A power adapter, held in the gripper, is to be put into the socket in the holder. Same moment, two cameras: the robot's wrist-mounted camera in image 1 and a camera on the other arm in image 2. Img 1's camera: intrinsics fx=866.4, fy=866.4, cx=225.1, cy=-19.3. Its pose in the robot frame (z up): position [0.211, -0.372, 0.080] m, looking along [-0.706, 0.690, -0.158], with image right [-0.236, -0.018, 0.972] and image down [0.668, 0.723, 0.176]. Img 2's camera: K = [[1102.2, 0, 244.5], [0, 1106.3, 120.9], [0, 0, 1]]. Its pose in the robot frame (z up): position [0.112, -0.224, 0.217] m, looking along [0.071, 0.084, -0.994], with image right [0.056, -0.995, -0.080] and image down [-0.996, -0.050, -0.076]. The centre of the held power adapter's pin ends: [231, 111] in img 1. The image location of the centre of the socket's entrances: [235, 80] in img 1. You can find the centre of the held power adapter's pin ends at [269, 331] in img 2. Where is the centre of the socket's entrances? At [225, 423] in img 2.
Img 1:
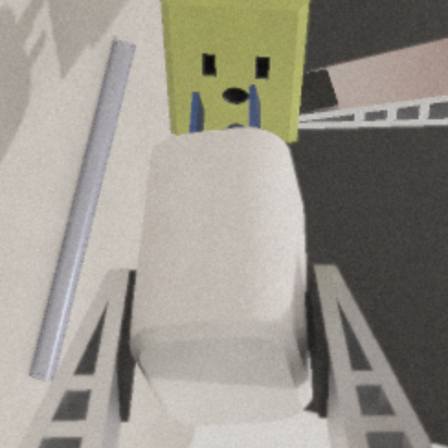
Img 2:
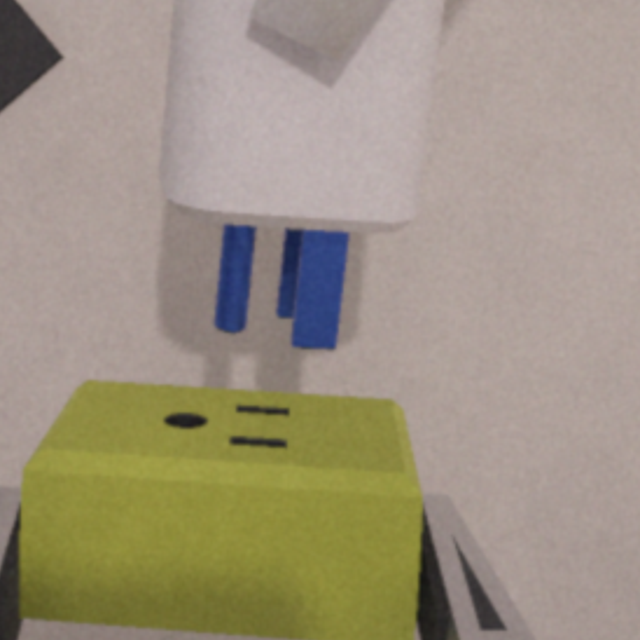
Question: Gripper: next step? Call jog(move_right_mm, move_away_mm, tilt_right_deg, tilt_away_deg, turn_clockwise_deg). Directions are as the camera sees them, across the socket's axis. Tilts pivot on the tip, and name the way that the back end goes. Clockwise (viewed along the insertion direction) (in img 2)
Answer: jog(-5.8, 0.2, -3, 3, 12)
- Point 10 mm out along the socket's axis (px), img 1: [232, 113]
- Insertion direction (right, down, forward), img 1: [0.07, -0.69, 0.72]
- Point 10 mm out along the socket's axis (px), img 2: [228, 356]
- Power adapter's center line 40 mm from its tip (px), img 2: [298, 55]
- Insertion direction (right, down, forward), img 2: [-0.04, 0.99, 0.09]
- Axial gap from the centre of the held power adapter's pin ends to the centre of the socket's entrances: 14 mm
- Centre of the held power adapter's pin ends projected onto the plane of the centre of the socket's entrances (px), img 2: [265, 425]
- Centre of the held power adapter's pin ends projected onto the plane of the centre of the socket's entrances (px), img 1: [235, 64]

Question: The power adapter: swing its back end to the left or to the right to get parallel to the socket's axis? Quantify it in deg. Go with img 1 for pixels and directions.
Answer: Left, 2°

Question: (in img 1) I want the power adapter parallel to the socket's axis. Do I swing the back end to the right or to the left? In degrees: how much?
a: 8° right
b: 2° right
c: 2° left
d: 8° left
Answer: c
